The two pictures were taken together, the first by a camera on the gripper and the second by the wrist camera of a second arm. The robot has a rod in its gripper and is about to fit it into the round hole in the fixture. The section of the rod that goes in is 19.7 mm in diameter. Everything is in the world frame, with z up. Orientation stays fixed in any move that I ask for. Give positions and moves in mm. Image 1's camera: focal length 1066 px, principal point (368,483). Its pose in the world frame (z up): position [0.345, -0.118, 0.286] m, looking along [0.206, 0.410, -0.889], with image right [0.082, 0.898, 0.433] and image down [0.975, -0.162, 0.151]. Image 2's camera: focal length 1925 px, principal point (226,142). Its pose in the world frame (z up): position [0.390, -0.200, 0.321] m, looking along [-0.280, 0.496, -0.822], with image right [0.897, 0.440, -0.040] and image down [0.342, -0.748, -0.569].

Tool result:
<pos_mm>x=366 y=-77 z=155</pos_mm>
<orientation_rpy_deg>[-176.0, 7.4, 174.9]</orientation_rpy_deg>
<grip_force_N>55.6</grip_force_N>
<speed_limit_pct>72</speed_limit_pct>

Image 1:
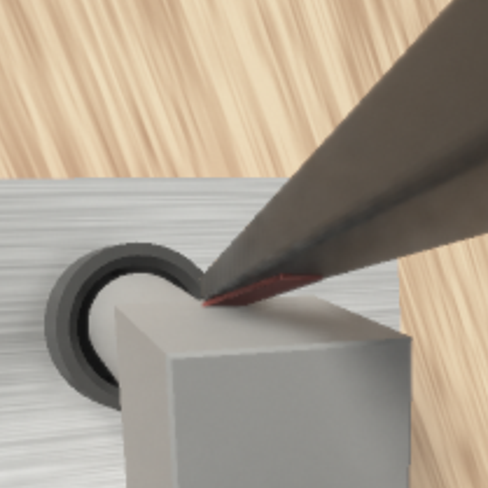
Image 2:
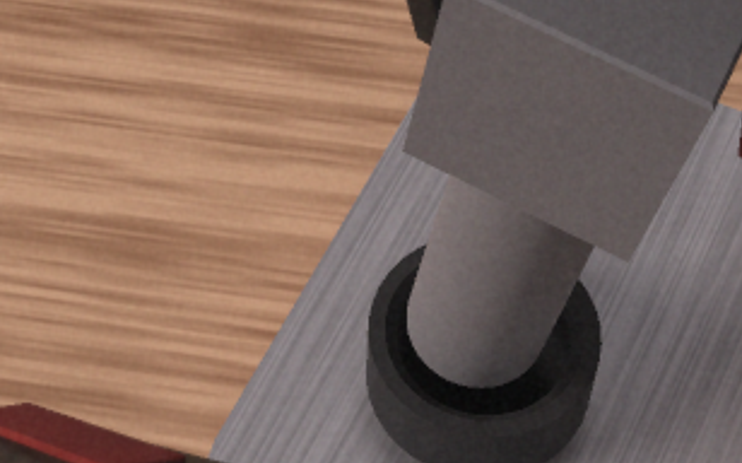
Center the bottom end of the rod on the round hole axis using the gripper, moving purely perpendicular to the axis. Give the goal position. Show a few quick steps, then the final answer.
Now at x=366 y=-77 z=155
Move by x=1 y=1 z=0
x: 366 + 1 = 367
y: -77 + 1 = -76
z: 155 + 0 = 155
So: x=367 y=-76 z=155

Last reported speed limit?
72%

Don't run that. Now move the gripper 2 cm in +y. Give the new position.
x=366 y=-57 z=155
